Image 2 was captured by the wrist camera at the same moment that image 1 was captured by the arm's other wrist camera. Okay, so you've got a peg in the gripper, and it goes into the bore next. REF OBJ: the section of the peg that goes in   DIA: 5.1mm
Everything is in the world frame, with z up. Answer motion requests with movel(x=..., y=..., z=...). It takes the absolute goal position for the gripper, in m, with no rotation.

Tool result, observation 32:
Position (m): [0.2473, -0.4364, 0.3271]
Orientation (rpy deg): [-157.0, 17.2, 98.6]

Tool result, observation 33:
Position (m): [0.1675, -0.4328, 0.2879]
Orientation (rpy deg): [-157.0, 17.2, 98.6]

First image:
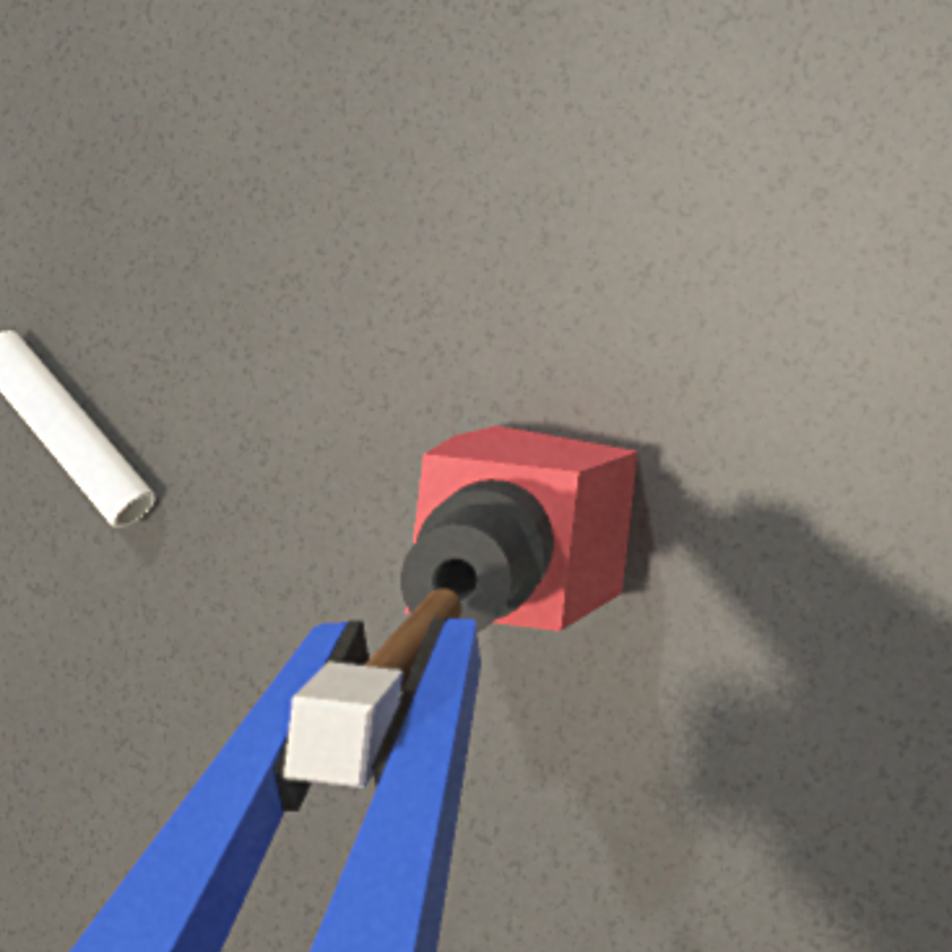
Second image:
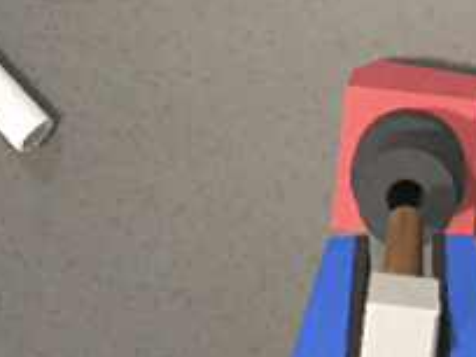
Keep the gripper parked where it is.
movel(x=0.1675, y=-0.4328, z=0.2879)
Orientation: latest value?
[-157.0, 17.2, 98.6]
